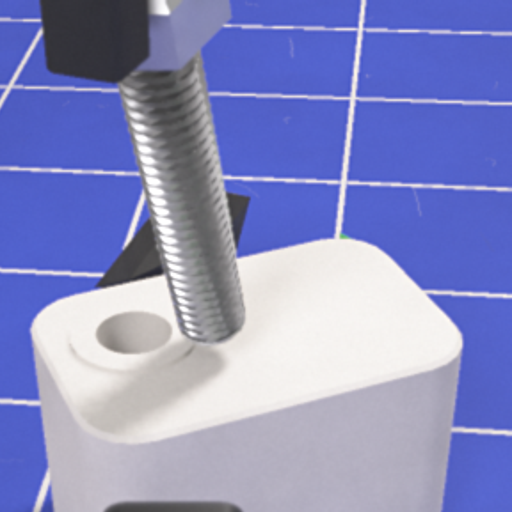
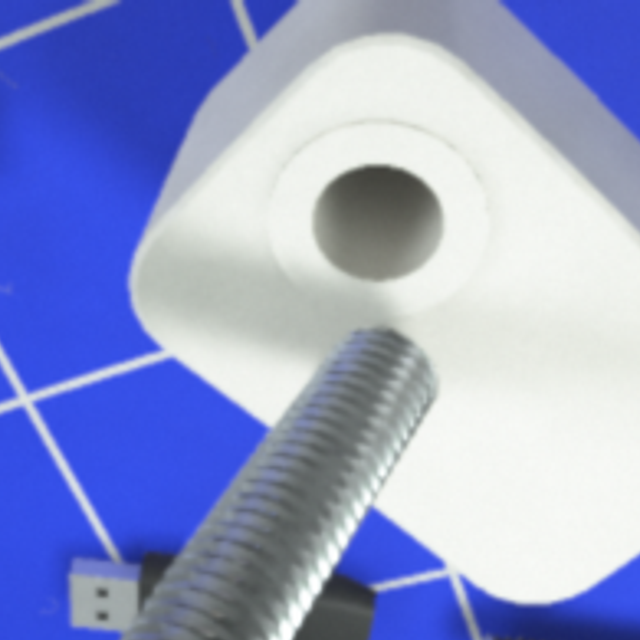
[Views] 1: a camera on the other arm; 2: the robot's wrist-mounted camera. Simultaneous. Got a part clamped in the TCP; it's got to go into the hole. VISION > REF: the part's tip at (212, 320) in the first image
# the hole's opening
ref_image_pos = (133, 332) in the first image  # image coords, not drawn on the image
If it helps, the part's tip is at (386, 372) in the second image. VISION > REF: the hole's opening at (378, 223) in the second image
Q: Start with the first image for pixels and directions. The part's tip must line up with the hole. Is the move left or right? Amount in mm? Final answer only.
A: left, 13.4 mm

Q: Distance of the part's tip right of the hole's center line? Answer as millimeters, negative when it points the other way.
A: +13.4

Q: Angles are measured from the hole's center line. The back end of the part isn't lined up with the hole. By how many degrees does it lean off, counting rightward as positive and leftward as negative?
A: -7°

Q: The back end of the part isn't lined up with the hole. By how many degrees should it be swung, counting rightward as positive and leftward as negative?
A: +7°

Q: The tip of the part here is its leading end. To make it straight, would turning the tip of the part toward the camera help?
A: Yes

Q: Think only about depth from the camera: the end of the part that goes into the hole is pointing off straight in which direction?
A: Away from the camera

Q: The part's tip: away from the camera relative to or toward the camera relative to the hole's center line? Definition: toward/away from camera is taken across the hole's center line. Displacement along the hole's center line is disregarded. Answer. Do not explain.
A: toward
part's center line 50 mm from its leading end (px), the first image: (163, 91)
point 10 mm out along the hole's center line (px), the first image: (130, 282)
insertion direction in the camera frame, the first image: [0.02, 0.76, 0.65]
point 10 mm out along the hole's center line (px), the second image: (374, 267)
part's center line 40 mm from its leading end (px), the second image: (218, 622)
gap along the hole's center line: 5.6 mm
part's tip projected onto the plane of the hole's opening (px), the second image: (387, 346)
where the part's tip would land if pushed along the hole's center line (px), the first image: (212, 348)
